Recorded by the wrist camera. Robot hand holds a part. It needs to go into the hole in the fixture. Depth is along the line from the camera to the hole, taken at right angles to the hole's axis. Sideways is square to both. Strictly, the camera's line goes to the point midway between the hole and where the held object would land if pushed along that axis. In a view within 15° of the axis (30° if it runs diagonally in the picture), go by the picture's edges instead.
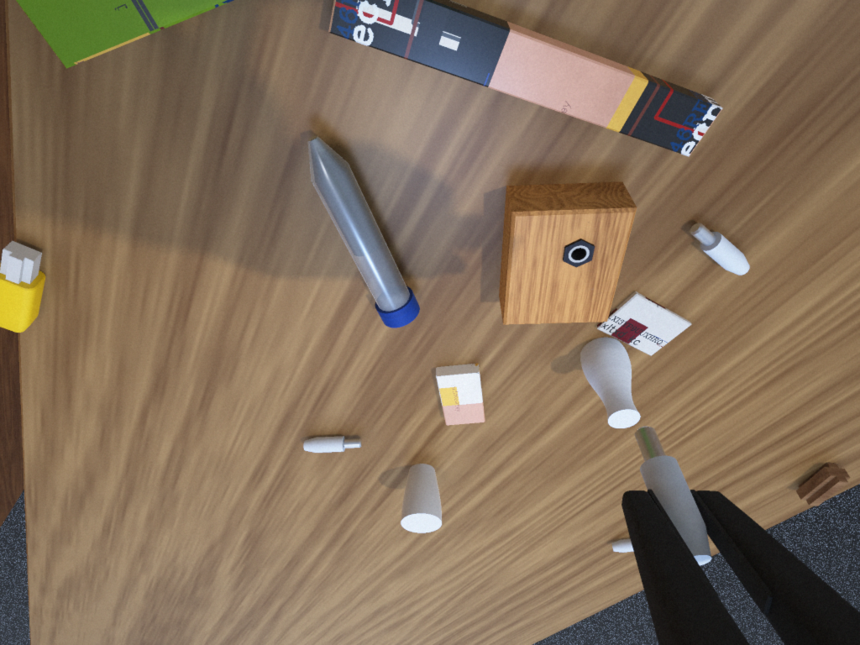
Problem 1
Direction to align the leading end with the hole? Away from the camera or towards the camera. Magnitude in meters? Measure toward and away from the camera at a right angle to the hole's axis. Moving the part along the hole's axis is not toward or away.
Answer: Away, 0.0004 m
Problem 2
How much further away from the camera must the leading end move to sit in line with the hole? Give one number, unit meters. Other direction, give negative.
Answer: 0.0004
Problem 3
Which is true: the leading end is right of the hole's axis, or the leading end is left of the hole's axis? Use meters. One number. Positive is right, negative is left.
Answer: 0.0005
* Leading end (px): (643, 430)
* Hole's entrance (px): (578, 254)
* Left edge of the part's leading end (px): (636, 432)
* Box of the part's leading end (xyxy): [636, 426, 651, 434]
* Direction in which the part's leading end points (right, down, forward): [-0.03, -0.68, 0.74]
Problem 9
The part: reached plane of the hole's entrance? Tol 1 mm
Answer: No
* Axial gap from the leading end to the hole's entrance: 0.0830 m
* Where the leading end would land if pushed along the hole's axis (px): (579, 252)
